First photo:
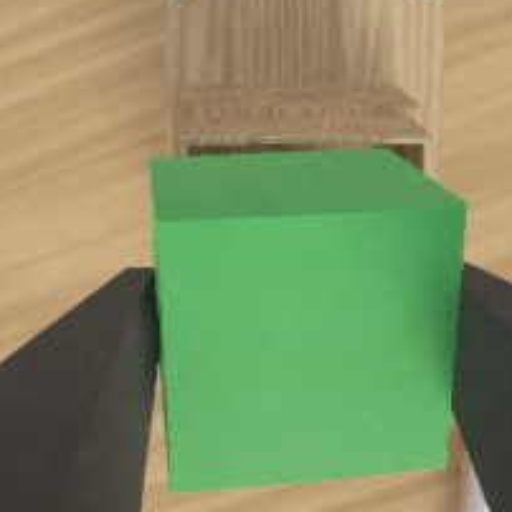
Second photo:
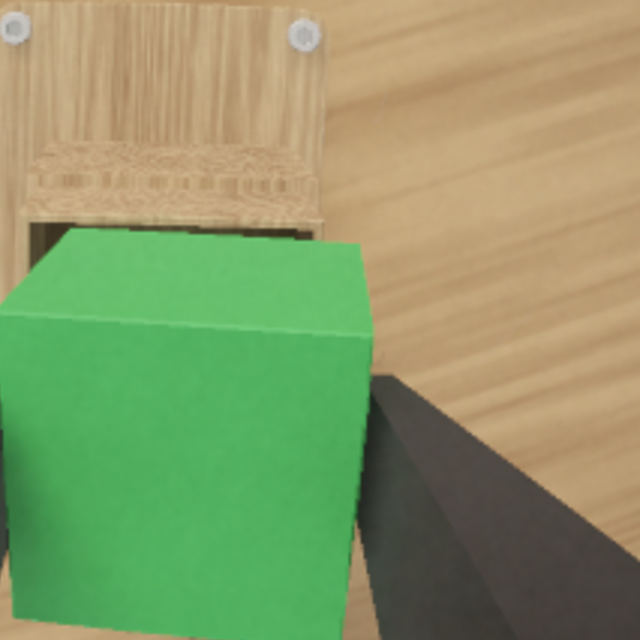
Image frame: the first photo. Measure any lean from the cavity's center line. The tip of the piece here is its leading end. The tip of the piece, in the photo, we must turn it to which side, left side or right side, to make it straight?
right

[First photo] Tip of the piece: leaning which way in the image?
Left

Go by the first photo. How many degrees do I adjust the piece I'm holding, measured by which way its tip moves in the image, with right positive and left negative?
8°

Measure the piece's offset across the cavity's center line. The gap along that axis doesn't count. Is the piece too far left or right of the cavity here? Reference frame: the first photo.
left
